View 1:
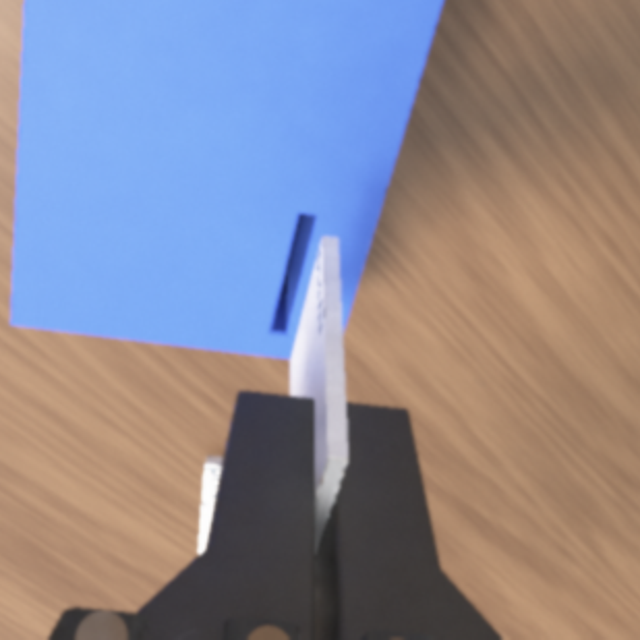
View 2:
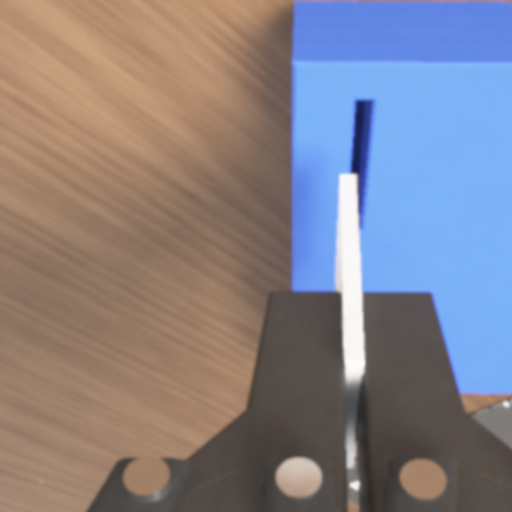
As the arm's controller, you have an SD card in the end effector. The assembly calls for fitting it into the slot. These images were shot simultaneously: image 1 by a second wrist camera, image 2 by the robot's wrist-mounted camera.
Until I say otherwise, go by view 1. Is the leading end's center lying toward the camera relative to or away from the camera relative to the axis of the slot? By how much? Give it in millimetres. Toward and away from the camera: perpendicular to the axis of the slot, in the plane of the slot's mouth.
4.7 mm toward
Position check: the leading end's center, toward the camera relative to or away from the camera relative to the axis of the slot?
toward
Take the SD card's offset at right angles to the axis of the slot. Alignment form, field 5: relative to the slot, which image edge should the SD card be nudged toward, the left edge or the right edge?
Left edge
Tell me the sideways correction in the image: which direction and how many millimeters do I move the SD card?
Left, 2.9 mm
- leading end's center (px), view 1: [313, 299]
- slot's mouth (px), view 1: [292, 277]
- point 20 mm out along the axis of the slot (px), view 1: [291, 394]
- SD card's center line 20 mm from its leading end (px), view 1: [315, 428]
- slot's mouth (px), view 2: [358, 170]
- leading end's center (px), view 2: [344, 236]
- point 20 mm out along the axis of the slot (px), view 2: [363, 270]
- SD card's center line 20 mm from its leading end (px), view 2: [347, 344]
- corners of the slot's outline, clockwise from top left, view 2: [355, 101], [373, 101], [361, 230], [345, 230]
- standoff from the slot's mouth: 8.5 mm
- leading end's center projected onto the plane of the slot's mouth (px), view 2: [343, 197]
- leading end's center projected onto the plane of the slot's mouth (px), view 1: [313, 253]
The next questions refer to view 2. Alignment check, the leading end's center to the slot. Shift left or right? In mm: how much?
2.5 mm right
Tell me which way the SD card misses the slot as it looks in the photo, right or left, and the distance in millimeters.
Left, 2.5 millimeters
